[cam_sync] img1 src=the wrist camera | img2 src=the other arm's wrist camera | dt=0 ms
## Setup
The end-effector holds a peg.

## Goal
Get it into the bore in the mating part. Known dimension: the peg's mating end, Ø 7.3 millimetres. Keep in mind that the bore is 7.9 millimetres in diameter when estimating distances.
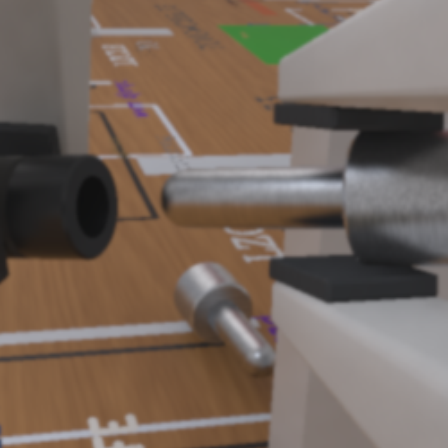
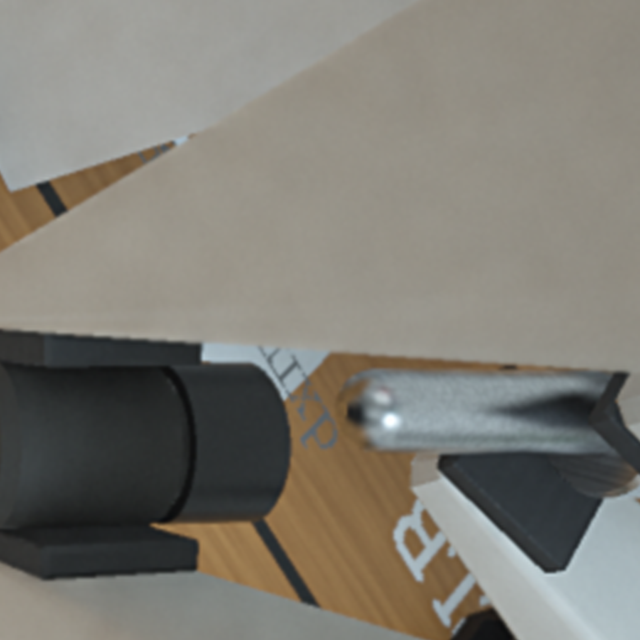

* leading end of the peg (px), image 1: (163, 198)
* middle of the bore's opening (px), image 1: (93, 206)
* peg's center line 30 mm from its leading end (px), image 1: (402, 196)
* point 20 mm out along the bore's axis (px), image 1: (240, 206)
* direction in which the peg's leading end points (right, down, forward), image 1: [-0.90, 0.03, 0.43]
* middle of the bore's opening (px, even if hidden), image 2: (249, 441)
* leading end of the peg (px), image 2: (342, 410)
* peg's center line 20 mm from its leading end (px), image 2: (543, 411)
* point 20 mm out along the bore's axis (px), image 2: (457, 440)
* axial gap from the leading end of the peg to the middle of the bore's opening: 8.7 mm
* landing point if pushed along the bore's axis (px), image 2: (249, 410)
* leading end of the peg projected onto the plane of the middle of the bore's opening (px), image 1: (103, 199)
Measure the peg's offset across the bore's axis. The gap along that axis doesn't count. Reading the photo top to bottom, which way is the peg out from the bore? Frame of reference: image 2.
Toward the top
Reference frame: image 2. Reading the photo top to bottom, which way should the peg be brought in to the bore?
Toward the bottom
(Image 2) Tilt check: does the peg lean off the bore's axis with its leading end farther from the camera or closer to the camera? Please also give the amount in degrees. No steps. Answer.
0°
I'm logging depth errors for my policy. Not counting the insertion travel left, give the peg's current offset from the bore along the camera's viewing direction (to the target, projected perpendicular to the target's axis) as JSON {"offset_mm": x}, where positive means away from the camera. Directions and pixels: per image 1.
{"offset_mm": 2.4}
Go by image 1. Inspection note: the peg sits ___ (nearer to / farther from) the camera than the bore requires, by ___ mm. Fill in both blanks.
Farther from, 2.4 mm
